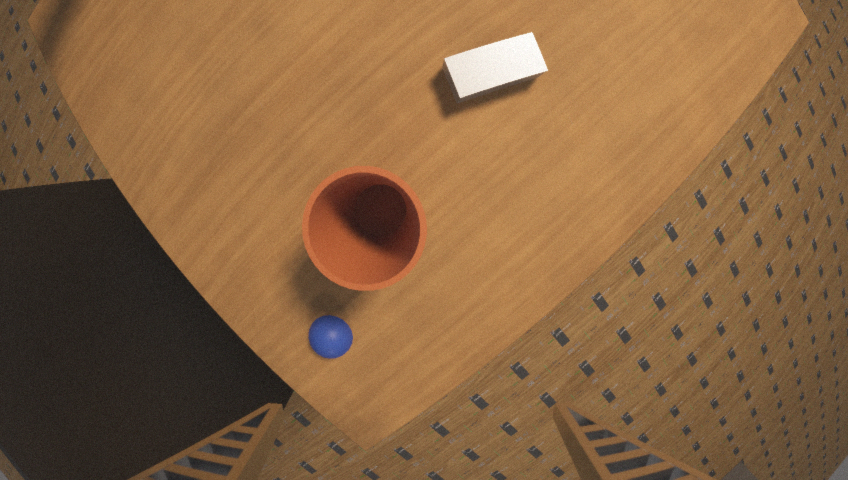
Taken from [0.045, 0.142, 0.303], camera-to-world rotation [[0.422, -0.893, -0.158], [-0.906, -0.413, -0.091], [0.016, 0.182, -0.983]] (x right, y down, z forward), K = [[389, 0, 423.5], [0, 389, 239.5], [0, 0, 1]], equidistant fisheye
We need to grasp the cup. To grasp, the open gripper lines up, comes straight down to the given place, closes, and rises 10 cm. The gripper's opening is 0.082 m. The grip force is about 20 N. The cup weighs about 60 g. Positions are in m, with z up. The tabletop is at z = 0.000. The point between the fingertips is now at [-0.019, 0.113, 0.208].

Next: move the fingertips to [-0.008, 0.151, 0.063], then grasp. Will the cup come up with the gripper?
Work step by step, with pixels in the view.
Open fingertips: [307, 240] and [435, 240]
Their height above the table: 0.063 m
Way in: clear.
The fingers overlap it by 0.038 m from their tips.
Width at the pads: 0.064 m
Once gripped, the pads press on it about 5° from head-on.
Weight: about 60 g
Center of mass: [373, 217], 0.013 m horizontally from the middle of where it's gripped
The pads can hold that.
Answer: Yes.
